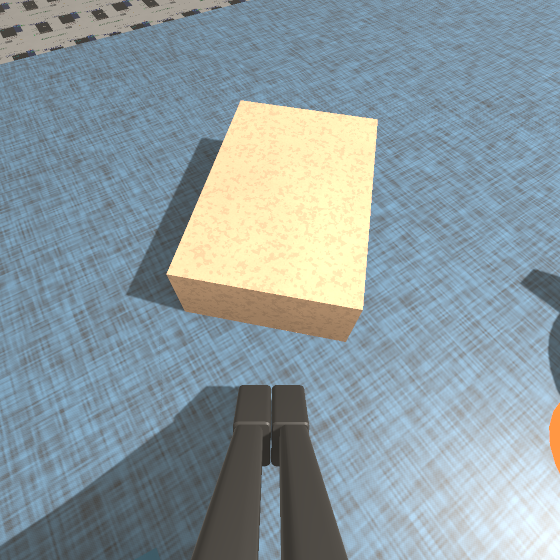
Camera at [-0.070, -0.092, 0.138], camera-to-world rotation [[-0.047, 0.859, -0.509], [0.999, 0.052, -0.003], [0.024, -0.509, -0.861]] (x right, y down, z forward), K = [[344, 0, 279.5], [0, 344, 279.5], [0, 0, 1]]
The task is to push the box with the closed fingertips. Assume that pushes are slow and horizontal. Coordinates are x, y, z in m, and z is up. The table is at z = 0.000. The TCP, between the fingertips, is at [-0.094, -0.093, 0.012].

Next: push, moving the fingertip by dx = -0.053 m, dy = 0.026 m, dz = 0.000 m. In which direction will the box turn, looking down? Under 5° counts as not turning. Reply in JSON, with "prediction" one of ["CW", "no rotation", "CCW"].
{"prediction": "CCW"}

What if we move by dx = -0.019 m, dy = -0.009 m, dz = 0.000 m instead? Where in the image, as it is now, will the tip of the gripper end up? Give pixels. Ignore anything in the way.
[251, 350]

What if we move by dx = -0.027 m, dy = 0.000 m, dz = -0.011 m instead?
[275, 342]
